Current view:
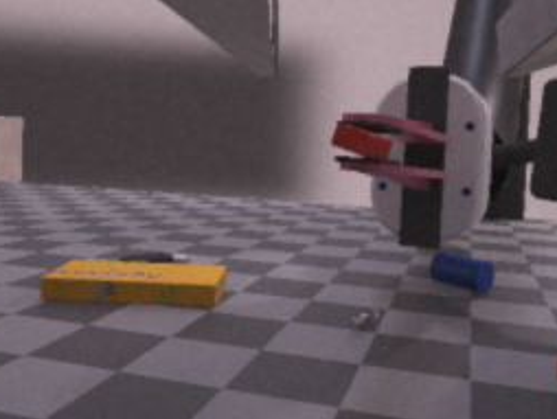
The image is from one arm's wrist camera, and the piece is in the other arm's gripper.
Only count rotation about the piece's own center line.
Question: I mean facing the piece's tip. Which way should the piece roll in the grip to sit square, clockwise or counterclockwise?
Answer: counterclockwise

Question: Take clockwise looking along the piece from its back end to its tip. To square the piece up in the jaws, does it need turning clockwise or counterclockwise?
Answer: clockwise

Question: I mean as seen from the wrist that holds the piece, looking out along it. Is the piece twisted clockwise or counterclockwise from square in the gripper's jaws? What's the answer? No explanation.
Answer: counterclockwise
